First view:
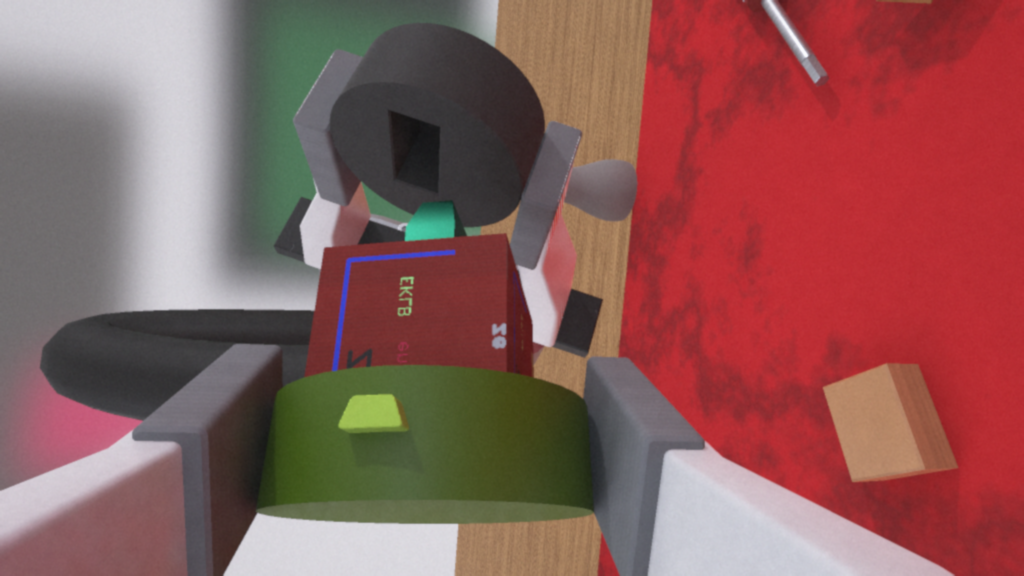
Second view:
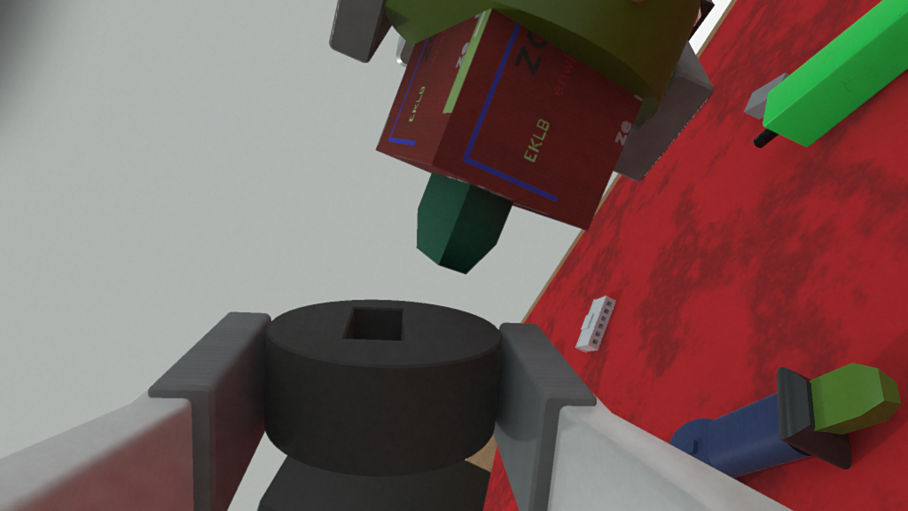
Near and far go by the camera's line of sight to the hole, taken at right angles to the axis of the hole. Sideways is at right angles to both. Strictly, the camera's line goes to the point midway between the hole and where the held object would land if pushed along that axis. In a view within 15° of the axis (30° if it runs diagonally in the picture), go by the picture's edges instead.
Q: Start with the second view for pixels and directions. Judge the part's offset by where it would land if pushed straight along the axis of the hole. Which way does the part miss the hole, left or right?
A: right
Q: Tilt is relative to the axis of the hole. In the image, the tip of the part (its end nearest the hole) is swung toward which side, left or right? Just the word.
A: left
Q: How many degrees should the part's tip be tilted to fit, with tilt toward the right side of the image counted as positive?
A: 17.7°
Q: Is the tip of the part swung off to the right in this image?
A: No.
